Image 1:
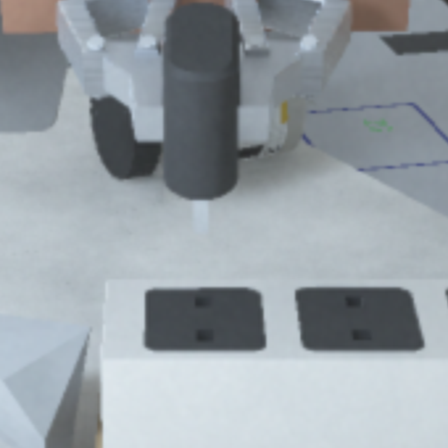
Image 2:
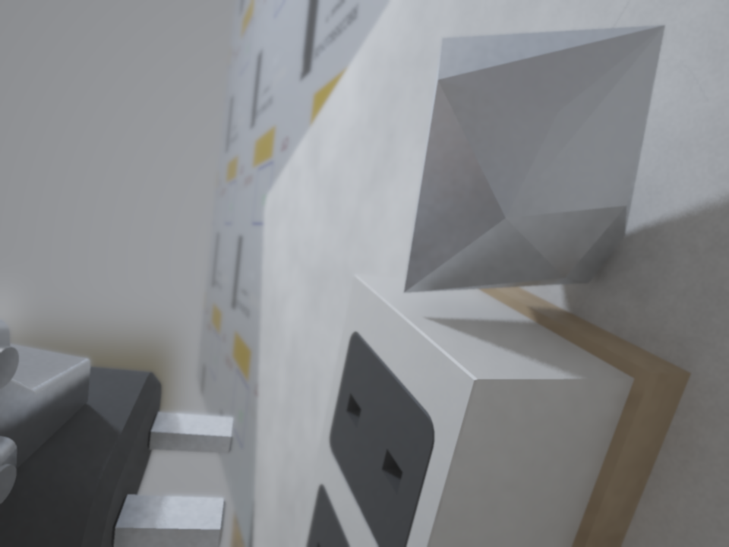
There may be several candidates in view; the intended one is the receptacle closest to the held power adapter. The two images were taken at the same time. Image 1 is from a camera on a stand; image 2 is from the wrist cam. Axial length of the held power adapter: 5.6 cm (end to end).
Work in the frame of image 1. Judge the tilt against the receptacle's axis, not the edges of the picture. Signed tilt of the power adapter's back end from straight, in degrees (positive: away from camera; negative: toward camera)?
-11°
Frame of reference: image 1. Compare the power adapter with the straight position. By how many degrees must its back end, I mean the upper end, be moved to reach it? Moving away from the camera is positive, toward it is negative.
+11°
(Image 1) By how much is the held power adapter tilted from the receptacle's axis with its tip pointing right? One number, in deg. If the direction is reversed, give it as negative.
0
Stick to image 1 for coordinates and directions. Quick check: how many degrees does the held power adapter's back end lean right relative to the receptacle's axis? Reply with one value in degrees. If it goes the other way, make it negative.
0
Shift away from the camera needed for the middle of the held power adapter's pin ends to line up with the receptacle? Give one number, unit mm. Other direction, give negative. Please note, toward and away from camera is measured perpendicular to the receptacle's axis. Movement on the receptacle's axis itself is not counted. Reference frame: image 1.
-8.8
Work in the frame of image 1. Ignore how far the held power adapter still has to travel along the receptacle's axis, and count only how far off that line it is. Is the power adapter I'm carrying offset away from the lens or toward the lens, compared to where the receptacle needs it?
It's offset away from the lens.
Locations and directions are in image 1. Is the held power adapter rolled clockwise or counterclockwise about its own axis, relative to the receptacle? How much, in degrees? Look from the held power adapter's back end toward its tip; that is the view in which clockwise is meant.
Clockwise, 2°
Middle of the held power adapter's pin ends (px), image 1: [201, 206]
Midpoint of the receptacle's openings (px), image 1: [204, 318]
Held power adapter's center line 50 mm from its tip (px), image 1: [201, 56]
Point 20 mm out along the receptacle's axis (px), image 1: [204, 255]
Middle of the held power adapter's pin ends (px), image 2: [229, 473]
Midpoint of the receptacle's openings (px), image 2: [370, 437]
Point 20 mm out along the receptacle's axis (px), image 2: [282, 442]
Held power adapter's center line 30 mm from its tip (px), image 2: [38, 465]
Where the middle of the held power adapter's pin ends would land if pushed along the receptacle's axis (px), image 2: [387, 461]
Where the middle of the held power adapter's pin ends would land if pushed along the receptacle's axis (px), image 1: [201, 305]
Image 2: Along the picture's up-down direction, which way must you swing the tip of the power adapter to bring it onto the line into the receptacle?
Upward
